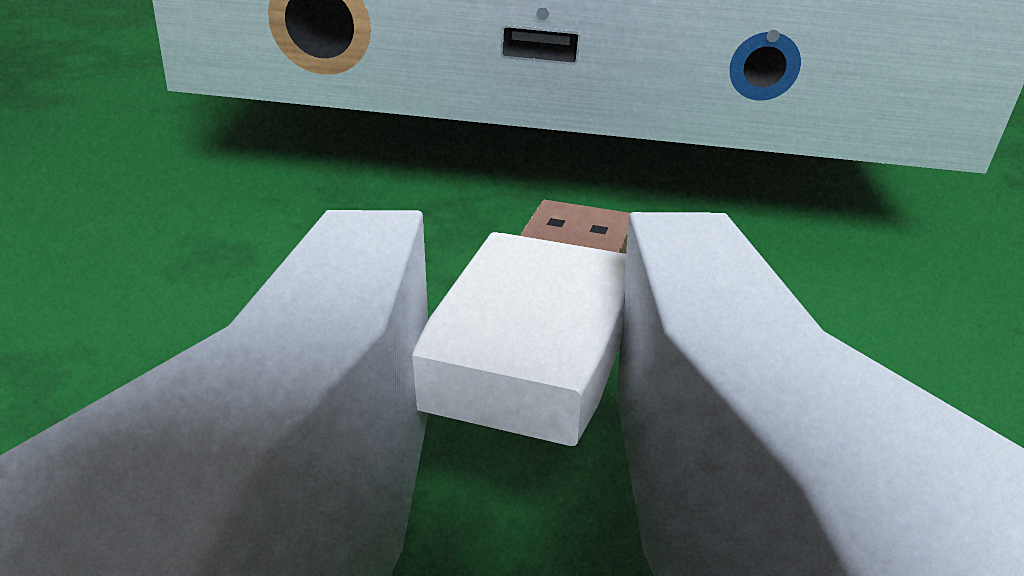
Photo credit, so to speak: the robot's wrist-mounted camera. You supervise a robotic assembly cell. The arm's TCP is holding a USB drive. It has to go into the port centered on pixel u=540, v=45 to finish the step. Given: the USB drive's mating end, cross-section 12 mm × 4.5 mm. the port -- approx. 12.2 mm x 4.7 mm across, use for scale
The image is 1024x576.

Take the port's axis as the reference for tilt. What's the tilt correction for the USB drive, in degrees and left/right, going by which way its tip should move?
13° left

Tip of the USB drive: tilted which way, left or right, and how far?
13° to the right

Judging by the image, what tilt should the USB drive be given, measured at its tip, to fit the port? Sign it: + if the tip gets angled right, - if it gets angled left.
-13°

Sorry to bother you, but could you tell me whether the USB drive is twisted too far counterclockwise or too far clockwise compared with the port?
Counterclockwise

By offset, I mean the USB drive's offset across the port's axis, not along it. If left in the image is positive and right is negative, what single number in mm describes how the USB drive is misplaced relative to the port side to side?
-10 mm

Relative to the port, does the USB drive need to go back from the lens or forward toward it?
Forward toward the lens, 9 mm.

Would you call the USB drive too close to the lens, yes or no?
No
